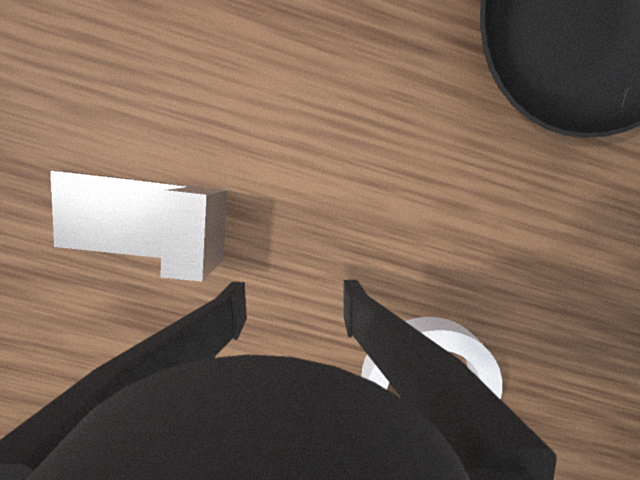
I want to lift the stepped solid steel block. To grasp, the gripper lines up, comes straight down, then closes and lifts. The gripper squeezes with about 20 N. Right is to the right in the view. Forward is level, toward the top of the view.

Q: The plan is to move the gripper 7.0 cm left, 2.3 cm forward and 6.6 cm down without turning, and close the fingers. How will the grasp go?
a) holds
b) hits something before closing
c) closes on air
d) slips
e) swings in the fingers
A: a

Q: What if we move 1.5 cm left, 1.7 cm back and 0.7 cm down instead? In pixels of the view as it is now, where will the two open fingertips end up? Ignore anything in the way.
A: (221, 325) and (313, 323)

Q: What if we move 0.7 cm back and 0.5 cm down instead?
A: (248, 308) and (342, 306)

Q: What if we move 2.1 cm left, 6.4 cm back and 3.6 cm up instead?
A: (190, 468) and (302, 465)

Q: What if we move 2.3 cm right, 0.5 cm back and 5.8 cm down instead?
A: (296, 274) and (369, 273)

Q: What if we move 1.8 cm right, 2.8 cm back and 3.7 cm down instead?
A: (286, 319) and (364, 317)

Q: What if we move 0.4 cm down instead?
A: (247, 297) and (342, 295)

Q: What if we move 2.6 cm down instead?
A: (254, 283) and (339, 281)

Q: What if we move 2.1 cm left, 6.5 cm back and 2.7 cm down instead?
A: (225, 381) and (304, 379)
